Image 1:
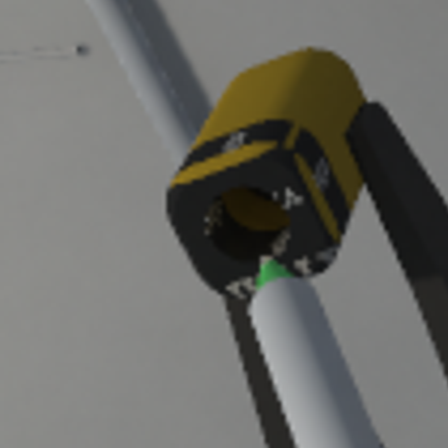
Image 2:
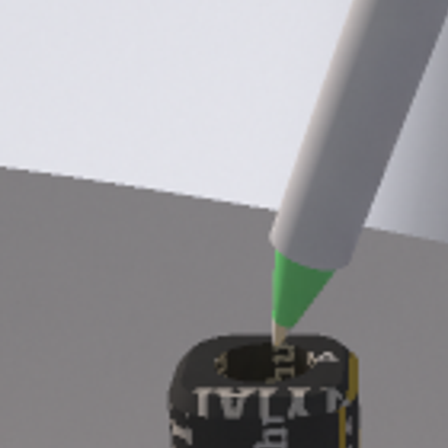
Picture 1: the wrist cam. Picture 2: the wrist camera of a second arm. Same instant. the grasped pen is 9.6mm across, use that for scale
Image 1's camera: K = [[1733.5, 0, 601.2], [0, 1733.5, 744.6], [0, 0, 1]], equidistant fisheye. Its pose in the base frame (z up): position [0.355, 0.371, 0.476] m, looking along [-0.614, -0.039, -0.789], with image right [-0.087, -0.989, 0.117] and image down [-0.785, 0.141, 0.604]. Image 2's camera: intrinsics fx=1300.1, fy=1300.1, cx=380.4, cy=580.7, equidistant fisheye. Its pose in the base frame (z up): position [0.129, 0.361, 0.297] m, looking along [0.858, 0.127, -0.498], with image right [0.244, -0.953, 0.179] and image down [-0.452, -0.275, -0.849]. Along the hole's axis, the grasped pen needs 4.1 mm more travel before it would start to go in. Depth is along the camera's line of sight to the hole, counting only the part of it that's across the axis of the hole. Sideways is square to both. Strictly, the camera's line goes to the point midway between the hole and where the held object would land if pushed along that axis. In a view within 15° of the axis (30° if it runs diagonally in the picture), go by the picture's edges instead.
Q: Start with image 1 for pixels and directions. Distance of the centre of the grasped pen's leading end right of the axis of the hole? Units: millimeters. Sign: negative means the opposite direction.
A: 4.3
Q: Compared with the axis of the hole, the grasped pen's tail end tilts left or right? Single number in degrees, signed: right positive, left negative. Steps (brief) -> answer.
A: Leading end at x=265, y=257
30 mm back along its center line: x=308, y=369
If it were straight, that would be at x=219, y=365
The difference has a component of 82.8 px right
At about 7.75 px/mm, that's 82.8 / 7.75 = 10.7 mm
Its tail end leans asin(10.7 / 30) = 21° that way, so its leading end points left
Answer: 21
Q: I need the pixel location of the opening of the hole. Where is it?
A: x=248, y=225
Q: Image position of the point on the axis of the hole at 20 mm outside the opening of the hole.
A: x=217, y=291
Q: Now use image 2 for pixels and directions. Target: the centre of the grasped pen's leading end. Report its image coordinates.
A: x=275, y=343
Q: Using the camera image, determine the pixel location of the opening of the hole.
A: x=264, y=362
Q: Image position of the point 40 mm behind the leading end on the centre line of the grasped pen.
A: x=386, y=43
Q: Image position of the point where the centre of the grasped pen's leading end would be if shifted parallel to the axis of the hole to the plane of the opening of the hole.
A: x=277, y=375
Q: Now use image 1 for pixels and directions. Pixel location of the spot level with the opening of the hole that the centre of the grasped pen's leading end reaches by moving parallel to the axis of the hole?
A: x=271, y=244
